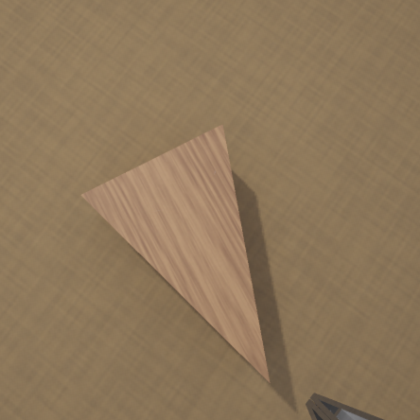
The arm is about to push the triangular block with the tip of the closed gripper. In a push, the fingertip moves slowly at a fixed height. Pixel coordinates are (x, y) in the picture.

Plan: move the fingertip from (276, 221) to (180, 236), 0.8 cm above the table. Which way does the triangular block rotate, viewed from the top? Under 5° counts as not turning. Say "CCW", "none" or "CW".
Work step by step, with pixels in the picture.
In the picture, it goes mostly left.
The center of mass is at (187, 233).
The push's line passes through the center of mass.
Pushing left, through the center of mass, slides it with almost no turn.
Answer: none
